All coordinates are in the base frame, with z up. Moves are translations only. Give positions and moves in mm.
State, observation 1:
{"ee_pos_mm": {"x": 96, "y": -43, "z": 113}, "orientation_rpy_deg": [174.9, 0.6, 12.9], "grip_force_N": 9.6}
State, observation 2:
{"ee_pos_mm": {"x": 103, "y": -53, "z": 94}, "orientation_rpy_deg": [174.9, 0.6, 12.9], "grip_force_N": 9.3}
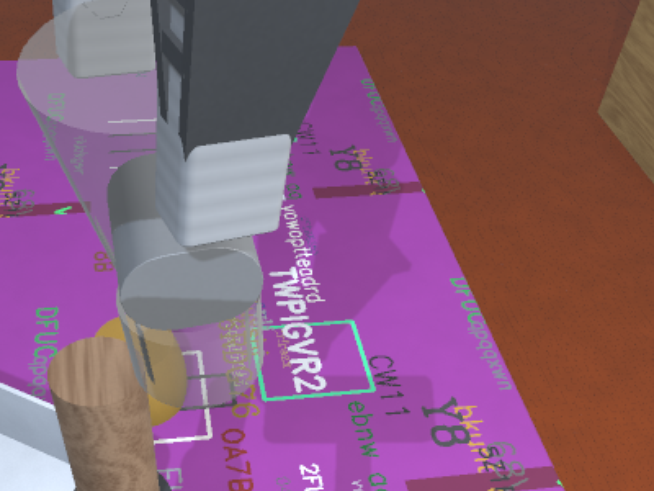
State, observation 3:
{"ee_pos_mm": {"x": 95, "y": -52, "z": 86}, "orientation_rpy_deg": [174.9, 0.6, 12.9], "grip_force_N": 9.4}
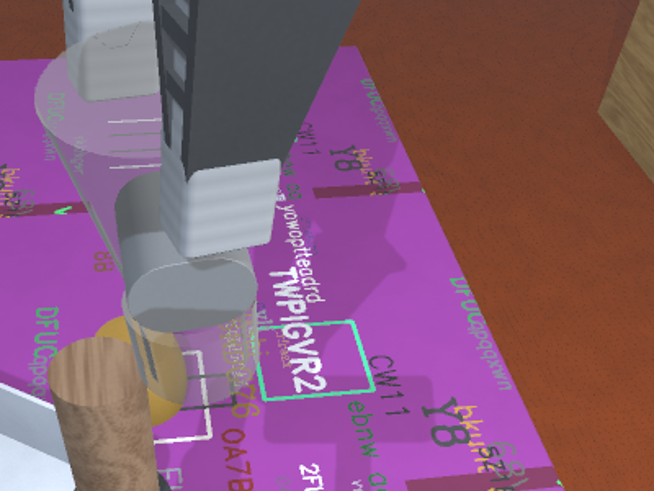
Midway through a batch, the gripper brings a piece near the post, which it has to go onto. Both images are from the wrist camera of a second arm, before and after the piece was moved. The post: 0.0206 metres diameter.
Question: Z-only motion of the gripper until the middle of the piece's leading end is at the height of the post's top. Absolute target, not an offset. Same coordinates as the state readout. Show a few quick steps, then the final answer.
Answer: Now at {"x": 95, "y": -52, "z": 86}
Move by {"x": 0, "y": 0, "z": -3}
x: 95 + 0 = 95
y: -52 + 0 = -52
z: 86 - 3 = 83
=> {"x": 95, "y": -52, "z": 83}
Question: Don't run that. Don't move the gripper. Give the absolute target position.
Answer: {"x": 95, "y": -52, "z": 86}
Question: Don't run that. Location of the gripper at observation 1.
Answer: {"x": 96, "y": -43, "z": 113}
